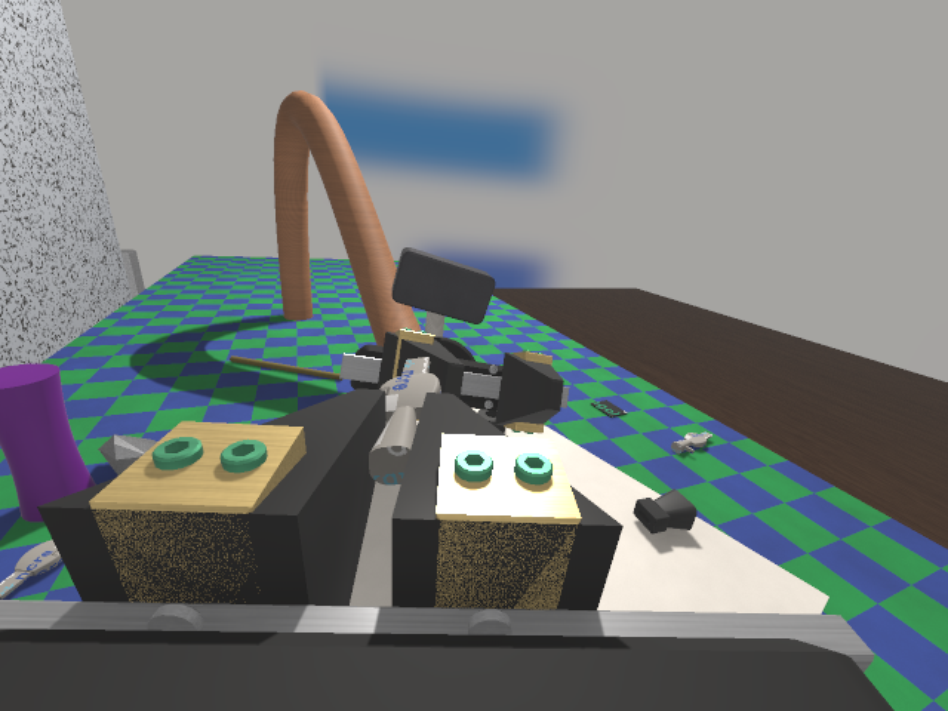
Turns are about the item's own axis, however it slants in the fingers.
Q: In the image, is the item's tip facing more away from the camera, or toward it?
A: away
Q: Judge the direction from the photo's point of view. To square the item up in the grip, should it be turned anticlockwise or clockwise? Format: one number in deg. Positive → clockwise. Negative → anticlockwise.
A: 12
